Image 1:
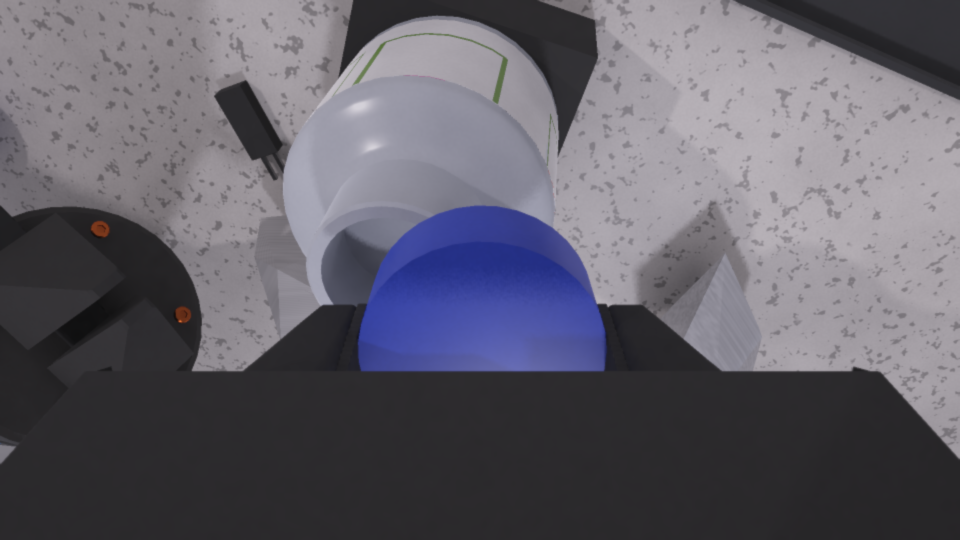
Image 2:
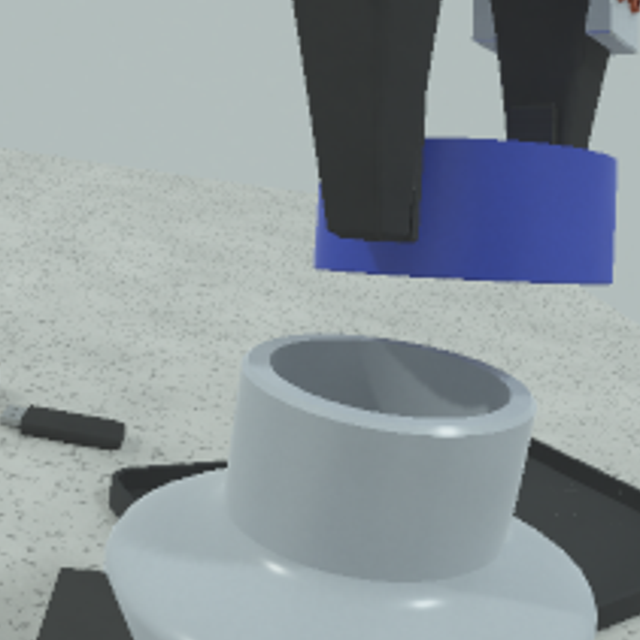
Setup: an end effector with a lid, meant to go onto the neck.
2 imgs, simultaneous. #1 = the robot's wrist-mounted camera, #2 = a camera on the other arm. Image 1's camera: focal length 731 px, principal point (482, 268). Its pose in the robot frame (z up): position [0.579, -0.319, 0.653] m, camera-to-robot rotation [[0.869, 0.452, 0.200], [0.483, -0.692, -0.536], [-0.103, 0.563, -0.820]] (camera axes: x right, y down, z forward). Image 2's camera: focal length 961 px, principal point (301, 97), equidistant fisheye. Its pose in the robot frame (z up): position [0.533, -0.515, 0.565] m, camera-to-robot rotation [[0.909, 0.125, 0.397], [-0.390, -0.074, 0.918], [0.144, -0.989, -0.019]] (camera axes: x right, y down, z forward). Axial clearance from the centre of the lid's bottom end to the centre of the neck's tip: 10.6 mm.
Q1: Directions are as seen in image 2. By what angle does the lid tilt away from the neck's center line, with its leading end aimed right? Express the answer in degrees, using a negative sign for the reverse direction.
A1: 5.9
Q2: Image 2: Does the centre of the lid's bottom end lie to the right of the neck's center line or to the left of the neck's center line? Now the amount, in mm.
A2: right, 7.4 mm
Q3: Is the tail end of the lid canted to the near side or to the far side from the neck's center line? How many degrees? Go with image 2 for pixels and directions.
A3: far side, 9.8°
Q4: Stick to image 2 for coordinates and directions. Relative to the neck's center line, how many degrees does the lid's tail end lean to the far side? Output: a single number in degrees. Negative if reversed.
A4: 9.8
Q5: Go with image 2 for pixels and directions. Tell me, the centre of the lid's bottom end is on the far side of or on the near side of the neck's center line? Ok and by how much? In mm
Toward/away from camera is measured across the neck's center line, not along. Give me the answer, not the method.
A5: far side, 18.9 mm
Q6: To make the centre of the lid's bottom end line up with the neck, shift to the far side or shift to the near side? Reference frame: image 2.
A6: near side
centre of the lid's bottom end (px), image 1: (482, 308)
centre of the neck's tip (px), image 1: (393, 281)
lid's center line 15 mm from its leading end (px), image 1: (482, 348)
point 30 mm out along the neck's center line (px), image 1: (358, 378)
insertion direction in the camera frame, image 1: [0.10, -0.56, 0.82]
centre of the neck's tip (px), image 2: (390, 375)
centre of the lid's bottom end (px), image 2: (462, 277)
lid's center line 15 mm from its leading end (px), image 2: (468, 175)
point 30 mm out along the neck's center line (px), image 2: (428, 143)
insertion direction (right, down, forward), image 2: [-0.14, 0.99, 0.02]
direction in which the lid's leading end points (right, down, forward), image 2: [-0.07, 0.98, -0.17]
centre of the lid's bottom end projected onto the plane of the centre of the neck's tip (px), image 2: (450, 347)
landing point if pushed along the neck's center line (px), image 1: (487, 278)
